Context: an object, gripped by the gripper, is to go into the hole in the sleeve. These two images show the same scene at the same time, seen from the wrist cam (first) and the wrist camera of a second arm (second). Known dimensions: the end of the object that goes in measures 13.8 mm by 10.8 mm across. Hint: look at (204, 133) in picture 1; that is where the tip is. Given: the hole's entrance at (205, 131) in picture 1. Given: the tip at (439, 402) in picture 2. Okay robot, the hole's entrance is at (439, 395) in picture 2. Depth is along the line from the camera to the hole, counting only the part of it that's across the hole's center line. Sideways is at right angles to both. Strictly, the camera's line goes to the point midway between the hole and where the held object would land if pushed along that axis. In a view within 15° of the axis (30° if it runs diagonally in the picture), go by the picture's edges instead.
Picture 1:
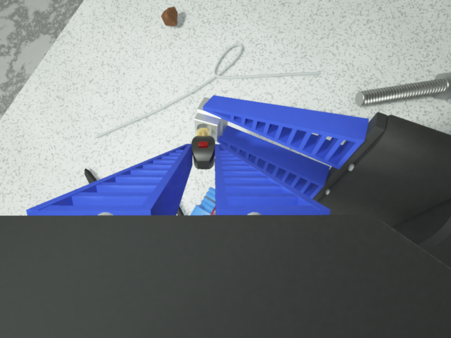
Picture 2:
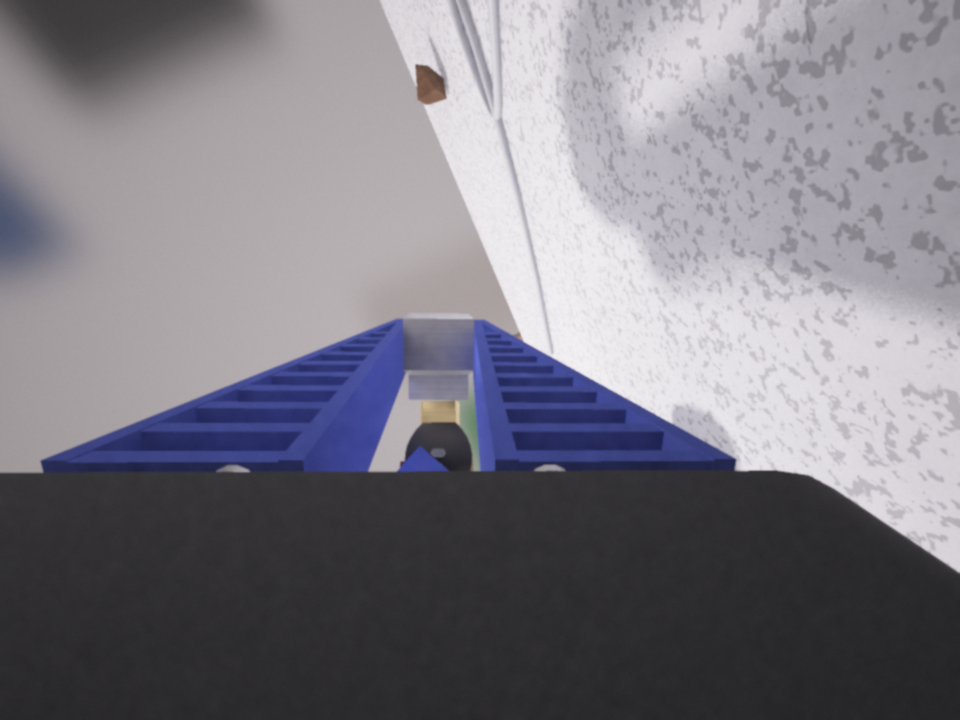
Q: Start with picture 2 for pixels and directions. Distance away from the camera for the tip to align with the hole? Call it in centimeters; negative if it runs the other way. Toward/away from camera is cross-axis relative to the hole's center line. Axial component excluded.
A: 0.00

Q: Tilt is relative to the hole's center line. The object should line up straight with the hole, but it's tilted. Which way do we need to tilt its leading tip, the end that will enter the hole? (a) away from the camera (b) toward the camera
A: b

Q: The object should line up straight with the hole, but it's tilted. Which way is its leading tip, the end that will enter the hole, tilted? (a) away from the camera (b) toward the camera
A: a

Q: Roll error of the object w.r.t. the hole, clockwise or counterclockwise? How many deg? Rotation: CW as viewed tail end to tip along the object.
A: 0 deg

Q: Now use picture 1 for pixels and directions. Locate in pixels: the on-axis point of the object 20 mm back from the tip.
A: (203, 152)

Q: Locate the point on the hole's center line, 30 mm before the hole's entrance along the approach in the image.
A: (191, 158)

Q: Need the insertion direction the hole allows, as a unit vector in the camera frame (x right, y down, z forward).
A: [0.31, -0.78, 0.55]

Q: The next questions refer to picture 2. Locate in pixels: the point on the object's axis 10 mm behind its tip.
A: (439, 431)

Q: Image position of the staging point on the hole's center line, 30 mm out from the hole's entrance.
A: (439, 478)

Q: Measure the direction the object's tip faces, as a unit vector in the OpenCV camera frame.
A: [-0.02, -0.97, 0.25]

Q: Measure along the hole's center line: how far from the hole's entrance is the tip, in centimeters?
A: 0.26 cm

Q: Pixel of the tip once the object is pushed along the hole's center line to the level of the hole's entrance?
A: (439, 395)

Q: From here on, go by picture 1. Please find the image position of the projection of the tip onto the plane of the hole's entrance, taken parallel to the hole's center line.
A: (205, 131)
